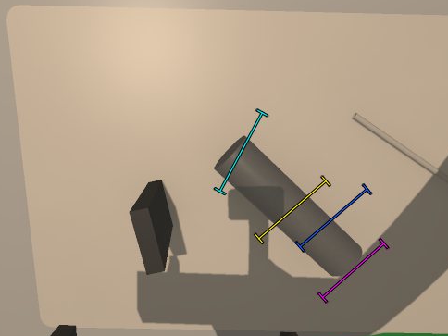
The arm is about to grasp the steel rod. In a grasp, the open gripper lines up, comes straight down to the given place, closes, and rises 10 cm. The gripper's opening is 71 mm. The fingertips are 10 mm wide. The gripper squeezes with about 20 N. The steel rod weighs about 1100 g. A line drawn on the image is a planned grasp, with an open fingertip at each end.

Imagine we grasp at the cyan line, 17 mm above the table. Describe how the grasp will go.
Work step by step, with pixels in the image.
Open fingertips: (219, 191) and (262, 112)
Way in: clear.
The fingers overlap it by 19 mm from their tips.
Width at the pads: 39 mm
Once gripped, the pads press on it about 10° from head-on.
Weight: about 1100 g
Center of mass: (289, 208), 62 mm horizontally from the middle of where it's gripped
That's more twist than the pads can resist.
Answer: It swings in the fingers, since they grip too far from its center of mass.
